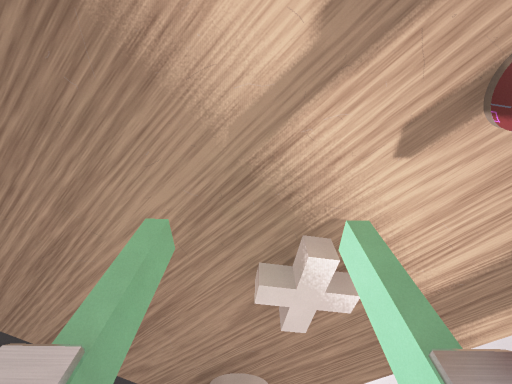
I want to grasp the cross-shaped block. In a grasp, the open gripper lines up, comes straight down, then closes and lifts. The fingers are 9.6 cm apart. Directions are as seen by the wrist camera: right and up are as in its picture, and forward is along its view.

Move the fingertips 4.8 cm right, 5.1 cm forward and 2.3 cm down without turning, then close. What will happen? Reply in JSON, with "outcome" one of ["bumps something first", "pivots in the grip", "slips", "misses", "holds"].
{"outcome": "holds"}

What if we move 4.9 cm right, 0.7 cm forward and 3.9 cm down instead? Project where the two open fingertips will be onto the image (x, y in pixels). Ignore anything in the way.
[258, 294] and [418, 296]

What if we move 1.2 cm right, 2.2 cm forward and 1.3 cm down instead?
[203, 245] and [346, 246]

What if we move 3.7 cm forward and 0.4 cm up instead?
[191, 217] and [321, 218]

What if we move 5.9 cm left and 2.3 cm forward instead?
[99, 225] and [240, 227]

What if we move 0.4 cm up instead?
[173, 225] and [341, 227]

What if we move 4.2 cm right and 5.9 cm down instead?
[246, 334] and [415, 336]

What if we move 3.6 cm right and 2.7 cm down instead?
[235, 279] and [403, 280]
